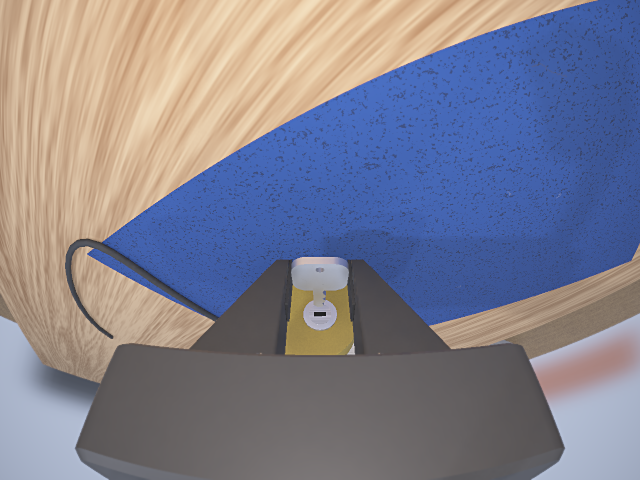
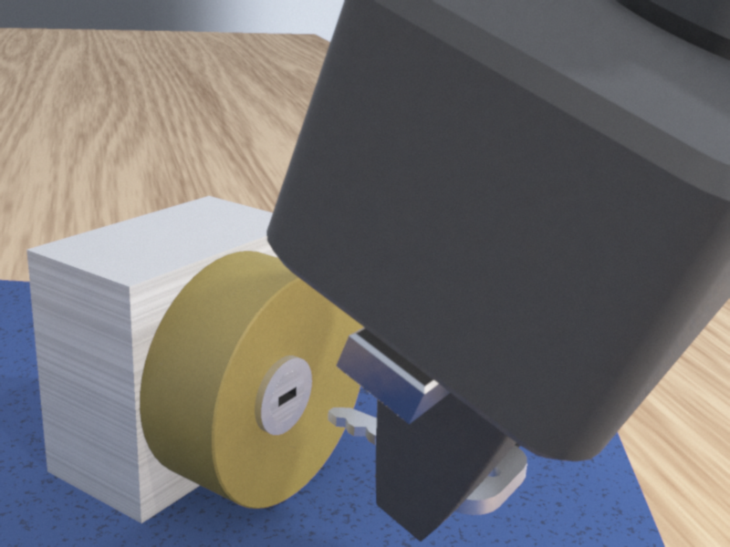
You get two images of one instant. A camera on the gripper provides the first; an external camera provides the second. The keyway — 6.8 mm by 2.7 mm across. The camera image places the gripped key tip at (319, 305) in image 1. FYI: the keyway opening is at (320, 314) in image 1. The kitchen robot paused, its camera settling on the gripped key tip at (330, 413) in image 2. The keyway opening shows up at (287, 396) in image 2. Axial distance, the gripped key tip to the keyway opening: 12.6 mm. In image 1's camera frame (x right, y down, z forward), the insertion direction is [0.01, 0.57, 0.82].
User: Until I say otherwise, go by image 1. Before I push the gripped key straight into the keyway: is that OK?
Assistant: Yes. It's lined up and straight, so push it straight in.
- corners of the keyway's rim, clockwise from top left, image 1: (314, 311), (326, 311), (326, 316), (314, 316)
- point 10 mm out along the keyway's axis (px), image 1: (319, 307)
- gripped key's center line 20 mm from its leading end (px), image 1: (319, 288)
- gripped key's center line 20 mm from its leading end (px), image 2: (405, 443)
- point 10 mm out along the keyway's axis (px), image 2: (321, 410)
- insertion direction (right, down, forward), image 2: [-0.83, -0.24, 0.51]
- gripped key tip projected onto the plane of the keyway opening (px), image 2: (287, 396)
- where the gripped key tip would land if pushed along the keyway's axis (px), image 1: (320, 314)

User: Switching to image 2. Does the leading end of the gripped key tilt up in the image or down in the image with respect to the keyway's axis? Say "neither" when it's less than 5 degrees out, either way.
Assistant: neither

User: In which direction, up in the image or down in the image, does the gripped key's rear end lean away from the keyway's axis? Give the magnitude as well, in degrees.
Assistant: 0 degrees
